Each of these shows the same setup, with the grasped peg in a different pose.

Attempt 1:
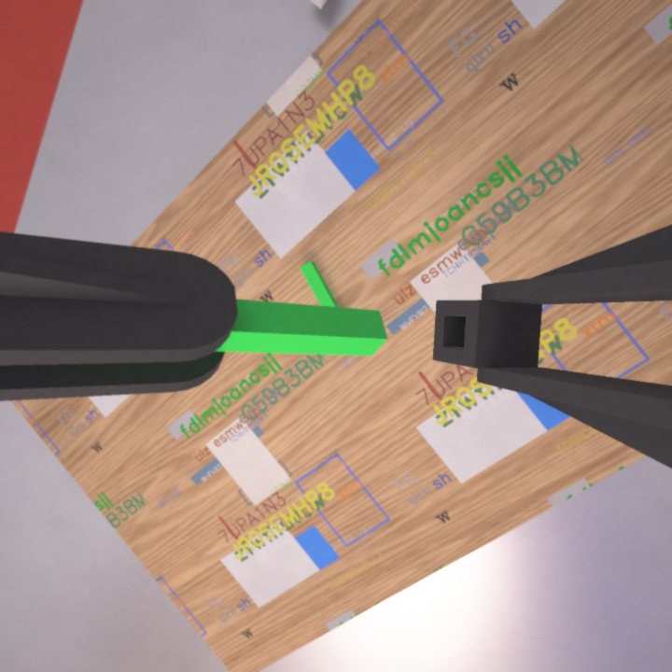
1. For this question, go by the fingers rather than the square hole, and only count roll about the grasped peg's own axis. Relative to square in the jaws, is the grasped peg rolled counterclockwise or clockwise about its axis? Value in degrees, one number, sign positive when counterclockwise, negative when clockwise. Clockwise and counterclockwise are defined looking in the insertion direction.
0

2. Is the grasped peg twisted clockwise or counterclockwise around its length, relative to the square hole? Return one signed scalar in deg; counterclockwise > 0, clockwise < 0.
35

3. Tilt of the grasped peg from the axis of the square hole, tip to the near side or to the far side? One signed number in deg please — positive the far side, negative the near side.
1

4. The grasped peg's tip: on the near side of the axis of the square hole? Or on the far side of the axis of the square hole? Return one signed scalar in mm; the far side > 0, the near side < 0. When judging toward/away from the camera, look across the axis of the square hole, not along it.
-3.7
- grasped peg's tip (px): (377, 333)
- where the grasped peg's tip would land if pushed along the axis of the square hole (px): (462, 336)

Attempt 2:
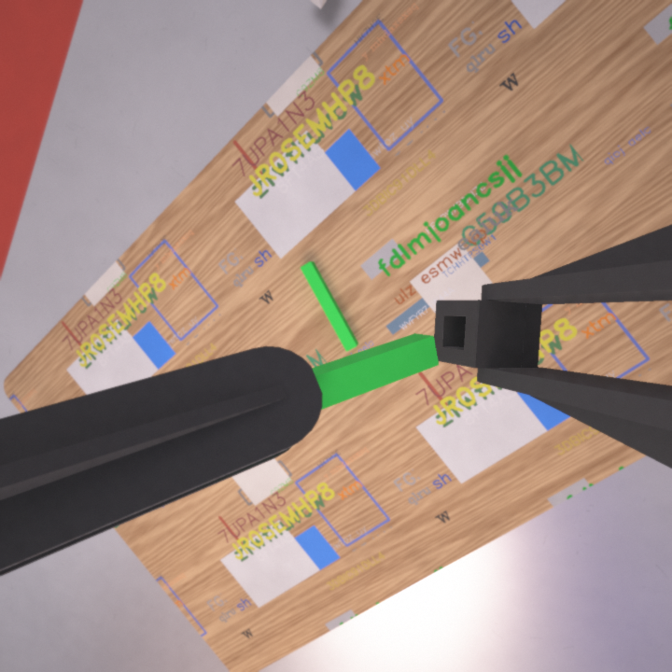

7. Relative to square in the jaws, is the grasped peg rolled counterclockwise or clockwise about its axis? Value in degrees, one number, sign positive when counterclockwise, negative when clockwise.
-28

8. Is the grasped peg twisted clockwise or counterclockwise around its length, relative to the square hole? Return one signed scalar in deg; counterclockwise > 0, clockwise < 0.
-1

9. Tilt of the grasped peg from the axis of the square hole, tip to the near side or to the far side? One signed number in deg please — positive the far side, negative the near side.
-1

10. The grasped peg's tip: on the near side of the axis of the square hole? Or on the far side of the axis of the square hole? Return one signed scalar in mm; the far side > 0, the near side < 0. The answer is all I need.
0.2
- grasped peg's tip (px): (428, 348)
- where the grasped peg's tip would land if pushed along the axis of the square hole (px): (452, 348)

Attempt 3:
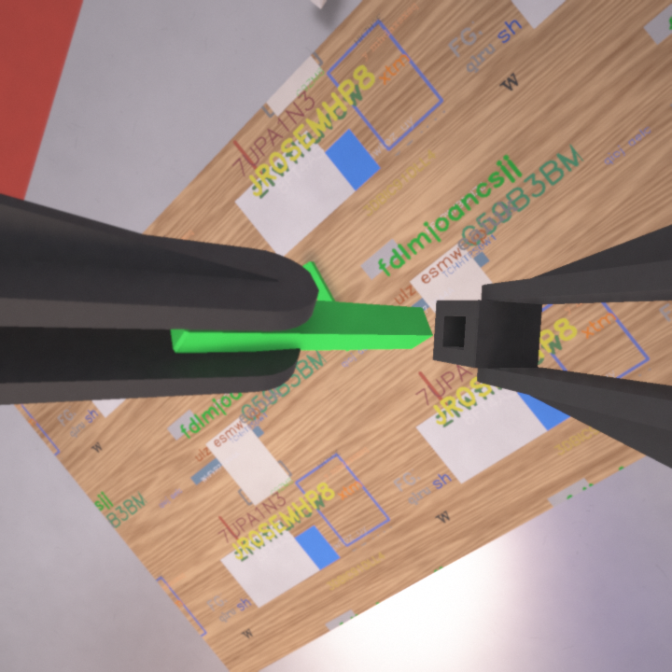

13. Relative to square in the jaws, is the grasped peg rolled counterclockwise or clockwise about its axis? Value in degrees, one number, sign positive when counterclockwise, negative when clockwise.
-25

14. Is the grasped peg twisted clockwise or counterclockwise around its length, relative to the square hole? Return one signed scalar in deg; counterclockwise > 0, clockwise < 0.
30

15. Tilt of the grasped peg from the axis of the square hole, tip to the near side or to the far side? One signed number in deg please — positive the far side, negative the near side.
12

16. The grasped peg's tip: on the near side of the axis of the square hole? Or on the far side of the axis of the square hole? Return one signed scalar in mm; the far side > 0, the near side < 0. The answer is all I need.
-1.6
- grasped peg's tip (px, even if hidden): (418, 328)
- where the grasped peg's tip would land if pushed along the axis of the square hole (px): (457, 329)

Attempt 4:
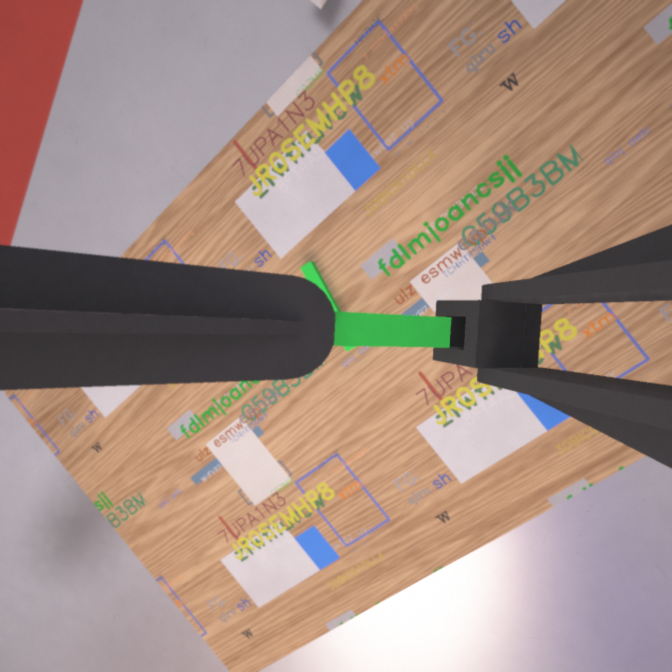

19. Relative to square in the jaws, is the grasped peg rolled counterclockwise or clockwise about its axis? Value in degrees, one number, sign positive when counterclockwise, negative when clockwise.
0

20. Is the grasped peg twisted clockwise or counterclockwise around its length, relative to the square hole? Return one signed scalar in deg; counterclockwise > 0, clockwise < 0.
0

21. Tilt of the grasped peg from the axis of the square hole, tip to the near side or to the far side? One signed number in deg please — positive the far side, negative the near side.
0

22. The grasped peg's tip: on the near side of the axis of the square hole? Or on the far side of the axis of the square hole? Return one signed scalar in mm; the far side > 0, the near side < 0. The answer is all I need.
0.0
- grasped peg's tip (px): (442, 331)
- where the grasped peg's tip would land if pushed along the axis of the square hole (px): (453, 332)

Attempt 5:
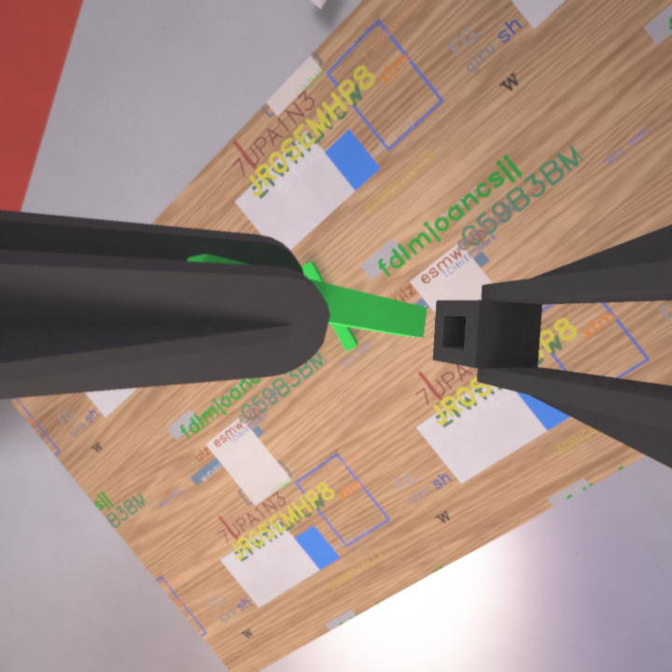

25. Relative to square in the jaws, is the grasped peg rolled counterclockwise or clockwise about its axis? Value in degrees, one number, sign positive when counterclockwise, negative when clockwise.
31

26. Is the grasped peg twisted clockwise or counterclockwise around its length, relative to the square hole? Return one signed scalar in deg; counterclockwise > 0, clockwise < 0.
1

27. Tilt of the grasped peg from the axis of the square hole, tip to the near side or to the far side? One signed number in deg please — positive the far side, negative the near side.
15

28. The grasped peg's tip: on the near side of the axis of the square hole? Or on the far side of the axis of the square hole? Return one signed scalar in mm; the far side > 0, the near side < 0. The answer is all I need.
2.3
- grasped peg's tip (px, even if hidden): (414, 322)
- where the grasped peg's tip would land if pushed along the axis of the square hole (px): (448, 323)
